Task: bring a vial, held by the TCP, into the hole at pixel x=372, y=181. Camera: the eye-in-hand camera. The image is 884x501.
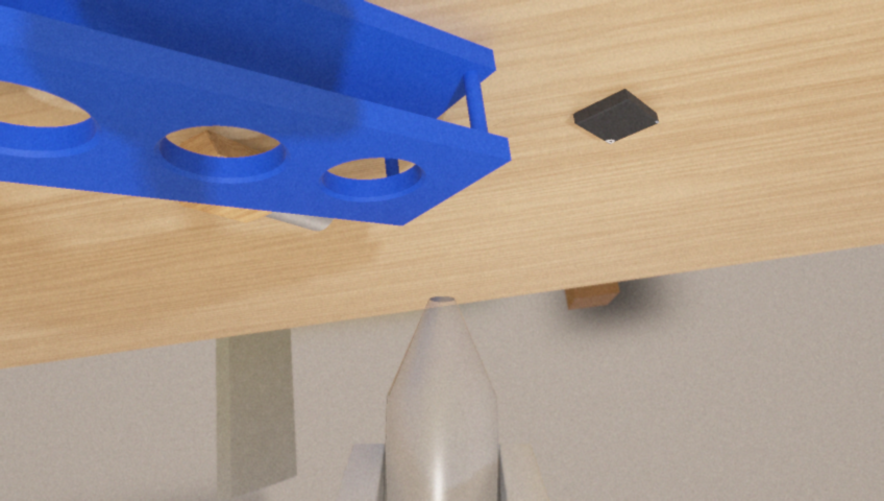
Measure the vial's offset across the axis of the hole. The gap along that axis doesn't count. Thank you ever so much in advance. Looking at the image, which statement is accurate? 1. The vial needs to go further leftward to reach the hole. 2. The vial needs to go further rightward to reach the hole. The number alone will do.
1

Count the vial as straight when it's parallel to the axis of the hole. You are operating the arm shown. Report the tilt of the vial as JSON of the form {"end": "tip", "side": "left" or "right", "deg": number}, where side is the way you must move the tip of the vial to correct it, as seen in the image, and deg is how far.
{"end": "tip", "side": "left", "deg": 7}

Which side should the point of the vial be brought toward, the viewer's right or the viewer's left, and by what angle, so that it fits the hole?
The viewer's left, 7°

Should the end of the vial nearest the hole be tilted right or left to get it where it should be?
left

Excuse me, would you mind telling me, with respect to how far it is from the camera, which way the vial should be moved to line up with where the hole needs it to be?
Farther from the camera

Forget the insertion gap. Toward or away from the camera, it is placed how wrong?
Too much toward the camera

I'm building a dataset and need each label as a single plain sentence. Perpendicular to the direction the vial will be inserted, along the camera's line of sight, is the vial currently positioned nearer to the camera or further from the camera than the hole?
It is positioned nearer to the camera.

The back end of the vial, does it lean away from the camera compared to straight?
No

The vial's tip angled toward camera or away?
away
